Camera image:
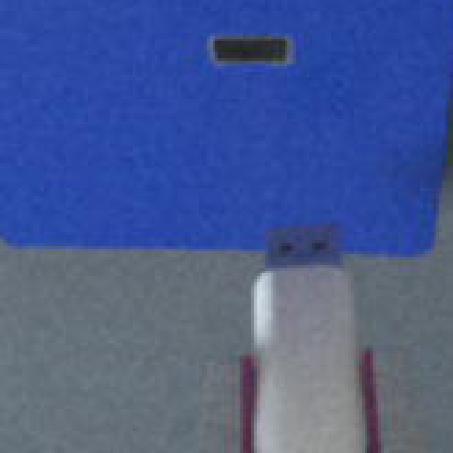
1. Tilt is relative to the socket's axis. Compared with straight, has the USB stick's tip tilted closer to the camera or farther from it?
Farther from the camera.

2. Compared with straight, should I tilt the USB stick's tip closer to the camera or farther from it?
Closer to the camera.

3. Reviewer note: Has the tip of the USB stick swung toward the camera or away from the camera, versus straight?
The tip has swung 7° away from the camera.

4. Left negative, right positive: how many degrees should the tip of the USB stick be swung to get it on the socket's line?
5°

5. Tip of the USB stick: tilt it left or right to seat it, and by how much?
Right by 5°

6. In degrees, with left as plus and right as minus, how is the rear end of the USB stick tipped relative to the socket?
-5°

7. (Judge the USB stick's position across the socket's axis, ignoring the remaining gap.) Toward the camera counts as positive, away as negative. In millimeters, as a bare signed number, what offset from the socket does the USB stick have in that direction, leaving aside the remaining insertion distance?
-22.6

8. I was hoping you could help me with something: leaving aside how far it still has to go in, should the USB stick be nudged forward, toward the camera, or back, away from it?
forward

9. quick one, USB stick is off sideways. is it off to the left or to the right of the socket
to the right

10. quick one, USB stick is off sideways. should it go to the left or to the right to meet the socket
to the left
